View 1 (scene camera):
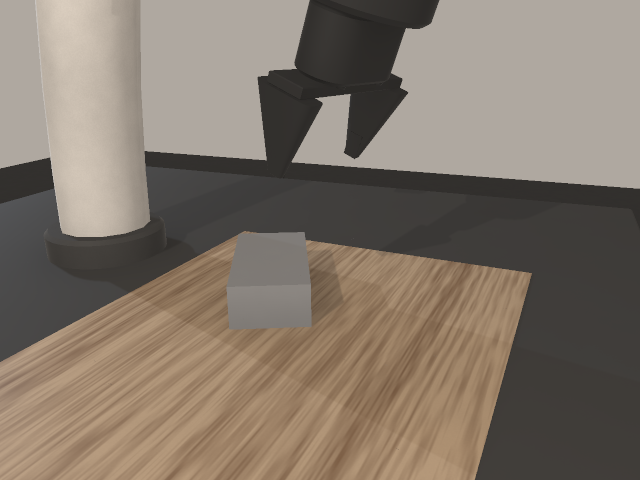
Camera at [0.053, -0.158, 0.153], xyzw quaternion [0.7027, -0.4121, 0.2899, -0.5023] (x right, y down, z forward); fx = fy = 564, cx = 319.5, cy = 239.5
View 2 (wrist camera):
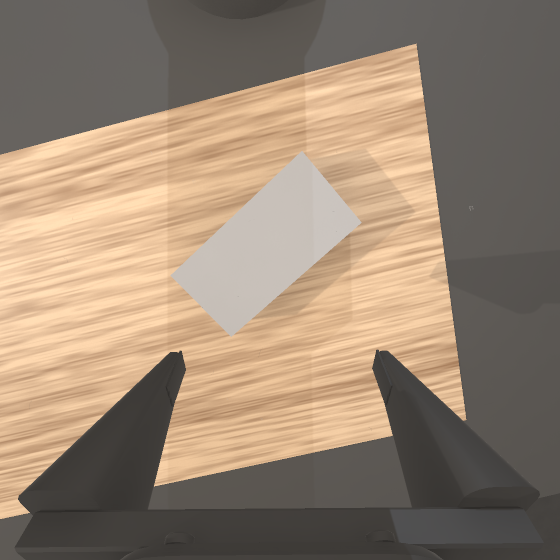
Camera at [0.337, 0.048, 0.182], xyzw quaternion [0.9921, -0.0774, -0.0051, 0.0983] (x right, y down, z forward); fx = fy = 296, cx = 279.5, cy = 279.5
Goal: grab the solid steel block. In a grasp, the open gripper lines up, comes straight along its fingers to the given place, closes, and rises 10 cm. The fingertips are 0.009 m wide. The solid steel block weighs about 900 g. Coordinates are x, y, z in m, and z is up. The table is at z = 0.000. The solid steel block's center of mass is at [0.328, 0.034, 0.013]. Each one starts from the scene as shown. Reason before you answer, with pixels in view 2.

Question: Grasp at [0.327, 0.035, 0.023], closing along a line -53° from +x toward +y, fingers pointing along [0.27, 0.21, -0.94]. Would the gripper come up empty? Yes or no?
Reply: Open fingertips: [217, 203] and [306, 287]
Their height above the table: 0.023 m
Way in: clear.
The fingers overlap it by 0.005 m from their tips.
Width at the pads: 0.047 m
Once gripped, the pads press on it about 5° from head-on.
Weight: about 900 g
Center of mass: [265, 247]
The pads can hold that.
Answer: No

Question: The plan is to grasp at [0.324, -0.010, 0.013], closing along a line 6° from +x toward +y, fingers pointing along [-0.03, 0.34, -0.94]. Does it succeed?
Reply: Open fingertips: [218, 333] and [323, 307]
Their height above the table: 0.013 m
Way in: clear.
The fingers overlap it by 0.009 m from their tips.
They meet a corner or a slope.
That's too steep for friction to hold.
Answer: No

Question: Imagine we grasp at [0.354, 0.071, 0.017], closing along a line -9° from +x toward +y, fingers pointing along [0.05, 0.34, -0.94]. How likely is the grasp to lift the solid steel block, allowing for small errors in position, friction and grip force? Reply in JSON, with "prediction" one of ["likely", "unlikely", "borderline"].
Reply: Open fingertips: [241, 170] and [364, 170]
Their height above the table: 0.017 m
Way in: clear.
The fingers overlap it by 0.012 m from their tips.
They meet a corner or a slope.
That's too steep for friction to hold.
Answer: {"prediction": "unlikely"}

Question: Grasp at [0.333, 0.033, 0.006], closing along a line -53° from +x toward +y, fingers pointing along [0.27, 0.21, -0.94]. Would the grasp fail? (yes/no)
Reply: Open fingertips: [234, 207] and [313, 283]
Their height above the table: 0.006 m
Way in: clear.
The fingers overlap it by 0.023 m from their tips.
Width at the pads: 0.047 m
Once gripped, the pads press on it head-on.
Weight: about 900 g
Center of mass: [265, 247]
The pads can hold that.
Answer: no
